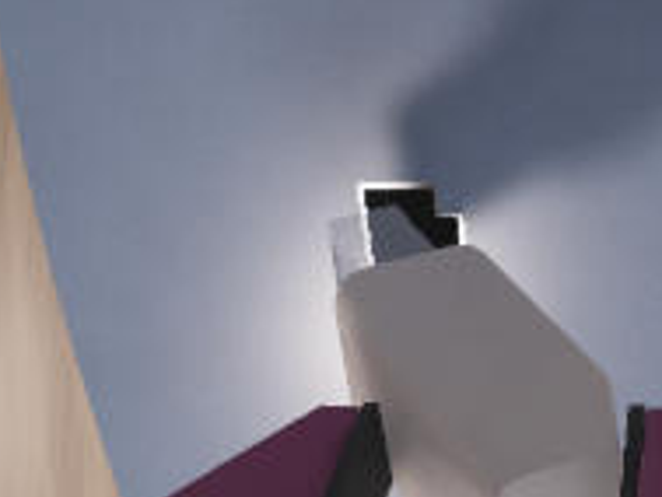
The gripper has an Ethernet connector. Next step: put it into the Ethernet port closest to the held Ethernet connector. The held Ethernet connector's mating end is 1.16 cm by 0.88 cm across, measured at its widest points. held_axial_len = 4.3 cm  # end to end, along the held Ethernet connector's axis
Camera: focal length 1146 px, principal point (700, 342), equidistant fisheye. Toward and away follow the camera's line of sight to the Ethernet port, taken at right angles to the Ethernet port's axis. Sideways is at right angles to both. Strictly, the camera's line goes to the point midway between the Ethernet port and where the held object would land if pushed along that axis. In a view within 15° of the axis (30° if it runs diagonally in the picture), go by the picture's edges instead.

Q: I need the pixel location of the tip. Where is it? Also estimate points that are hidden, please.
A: (368, 269)
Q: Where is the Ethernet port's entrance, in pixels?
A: (404, 243)
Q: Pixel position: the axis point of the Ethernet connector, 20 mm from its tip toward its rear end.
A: (438, 363)
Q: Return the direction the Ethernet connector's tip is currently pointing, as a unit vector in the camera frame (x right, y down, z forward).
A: [-0.51, -0.42, 0.75]
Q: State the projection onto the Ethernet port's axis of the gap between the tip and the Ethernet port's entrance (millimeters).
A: 9.5
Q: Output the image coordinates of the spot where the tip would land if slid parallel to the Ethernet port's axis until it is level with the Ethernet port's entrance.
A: (392, 226)
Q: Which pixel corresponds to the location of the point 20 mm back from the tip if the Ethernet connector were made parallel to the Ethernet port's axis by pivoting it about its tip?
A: (306, 384)
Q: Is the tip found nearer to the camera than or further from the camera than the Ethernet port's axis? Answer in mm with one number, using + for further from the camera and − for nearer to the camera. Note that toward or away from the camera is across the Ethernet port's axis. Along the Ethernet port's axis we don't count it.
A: -1.1
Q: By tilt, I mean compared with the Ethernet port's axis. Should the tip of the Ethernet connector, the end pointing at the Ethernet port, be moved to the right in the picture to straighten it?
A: Yes
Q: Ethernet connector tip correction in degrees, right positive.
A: 25
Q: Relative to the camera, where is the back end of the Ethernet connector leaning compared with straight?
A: Toward the camera
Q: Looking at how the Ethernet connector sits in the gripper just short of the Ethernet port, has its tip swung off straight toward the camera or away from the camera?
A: Its tip has swung 18° away from the camera.
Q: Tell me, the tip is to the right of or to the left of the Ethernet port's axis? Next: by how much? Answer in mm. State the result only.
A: 1.9 mm left
